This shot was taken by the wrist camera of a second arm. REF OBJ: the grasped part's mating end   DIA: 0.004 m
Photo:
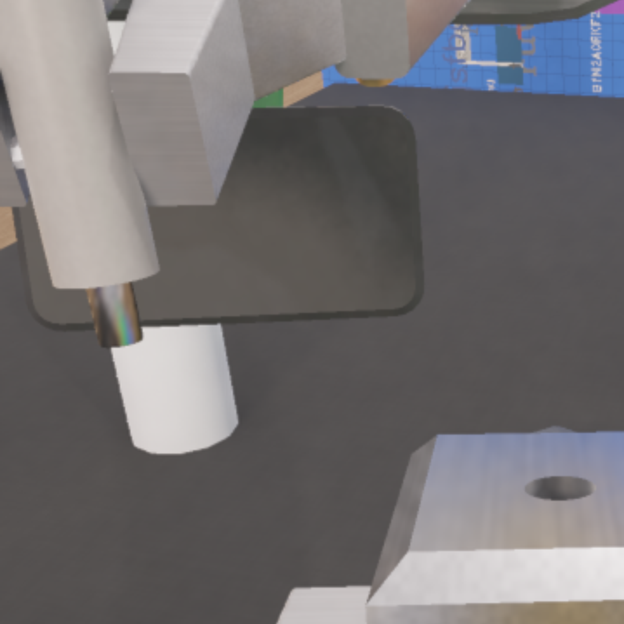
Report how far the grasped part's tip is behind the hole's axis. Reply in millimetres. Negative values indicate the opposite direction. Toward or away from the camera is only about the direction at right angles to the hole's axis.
48.6
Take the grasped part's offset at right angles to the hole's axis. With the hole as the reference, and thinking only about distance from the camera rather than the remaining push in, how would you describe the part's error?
Further from the camera than the target
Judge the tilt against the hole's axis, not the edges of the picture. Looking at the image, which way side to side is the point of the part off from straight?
Right
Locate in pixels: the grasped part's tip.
[121, 342]
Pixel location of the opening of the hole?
[560, 487]
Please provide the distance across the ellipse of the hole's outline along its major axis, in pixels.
72
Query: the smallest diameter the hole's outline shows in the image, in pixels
24
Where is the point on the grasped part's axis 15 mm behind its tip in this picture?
[85, 181]
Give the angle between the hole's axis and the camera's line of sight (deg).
70
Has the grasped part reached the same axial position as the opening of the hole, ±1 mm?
yes
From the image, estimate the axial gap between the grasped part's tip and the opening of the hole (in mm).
0.3
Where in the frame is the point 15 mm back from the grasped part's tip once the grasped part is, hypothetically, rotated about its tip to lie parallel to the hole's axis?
[102, 179]
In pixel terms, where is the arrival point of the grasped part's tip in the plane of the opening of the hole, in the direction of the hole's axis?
[122, 345]
